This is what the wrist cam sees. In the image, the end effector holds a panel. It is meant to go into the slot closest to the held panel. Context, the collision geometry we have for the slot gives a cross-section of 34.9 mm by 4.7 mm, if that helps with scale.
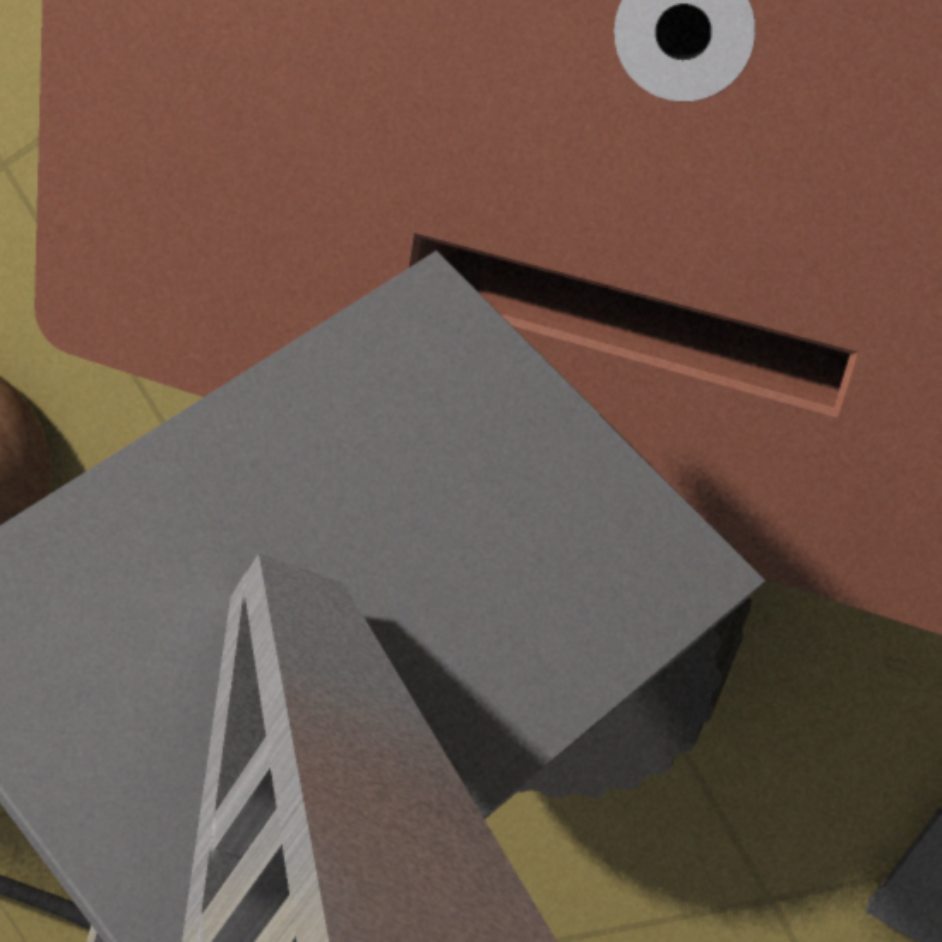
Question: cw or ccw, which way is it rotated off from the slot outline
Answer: cw

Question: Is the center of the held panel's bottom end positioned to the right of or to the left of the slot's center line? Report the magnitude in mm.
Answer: right, 2.5 mm

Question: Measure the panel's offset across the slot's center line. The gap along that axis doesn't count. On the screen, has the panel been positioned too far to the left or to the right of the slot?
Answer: It has been positioned too far to the right.

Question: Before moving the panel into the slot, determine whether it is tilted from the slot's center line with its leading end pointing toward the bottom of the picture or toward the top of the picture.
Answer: up

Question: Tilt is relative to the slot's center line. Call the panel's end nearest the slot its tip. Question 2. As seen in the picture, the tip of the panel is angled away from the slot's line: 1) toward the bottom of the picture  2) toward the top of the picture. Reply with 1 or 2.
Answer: 2

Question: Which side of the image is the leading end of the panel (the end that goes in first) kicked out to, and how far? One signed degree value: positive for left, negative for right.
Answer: -25°

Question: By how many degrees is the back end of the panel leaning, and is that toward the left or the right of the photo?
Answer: 25°, toward the left.
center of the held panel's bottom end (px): [589, 416]
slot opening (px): [618, 321]
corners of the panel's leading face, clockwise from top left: [438, 249], [766, 578], [751, 595], [430, 270]
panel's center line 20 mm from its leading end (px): [380, 567]
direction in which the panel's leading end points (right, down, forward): [0.77, -0.50, 0.40]
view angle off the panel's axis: 56 deg
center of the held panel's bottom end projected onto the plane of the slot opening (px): [649, 329]
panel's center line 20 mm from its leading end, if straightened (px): [497, 548]
